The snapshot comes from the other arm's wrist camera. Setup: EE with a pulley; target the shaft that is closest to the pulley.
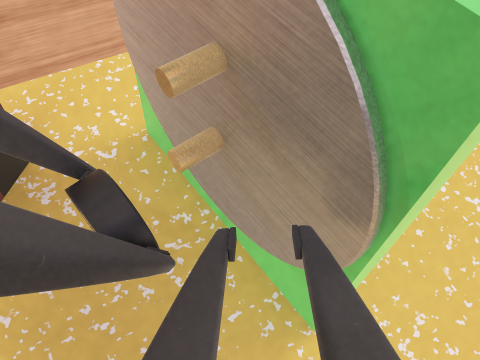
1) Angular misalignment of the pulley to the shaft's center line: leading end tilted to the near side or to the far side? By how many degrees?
Near side, 1 degree
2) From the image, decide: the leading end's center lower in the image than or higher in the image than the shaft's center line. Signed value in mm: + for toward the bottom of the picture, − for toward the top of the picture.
7.2
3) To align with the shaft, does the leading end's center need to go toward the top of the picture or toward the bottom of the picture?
Up
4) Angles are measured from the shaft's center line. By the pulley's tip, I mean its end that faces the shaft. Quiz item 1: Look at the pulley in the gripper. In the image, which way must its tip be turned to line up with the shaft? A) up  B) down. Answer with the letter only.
B
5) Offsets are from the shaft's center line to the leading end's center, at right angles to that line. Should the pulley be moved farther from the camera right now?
Yes
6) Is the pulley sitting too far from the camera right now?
No
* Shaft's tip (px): (174, 162)
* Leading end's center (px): (130, 210)
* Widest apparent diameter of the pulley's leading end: 105 px
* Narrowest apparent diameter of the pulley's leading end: 12 px
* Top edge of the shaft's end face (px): (167, 151)
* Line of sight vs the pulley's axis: 84 degrees
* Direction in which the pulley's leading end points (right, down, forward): [0.76, -0.55, 0.35]
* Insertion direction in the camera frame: [0.78, -0.50, 0.37]
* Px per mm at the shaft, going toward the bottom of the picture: 2.6
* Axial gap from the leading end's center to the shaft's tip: 25.3 mm
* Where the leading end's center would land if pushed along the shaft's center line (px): (190, 174)
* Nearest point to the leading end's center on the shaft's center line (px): (116, 195)
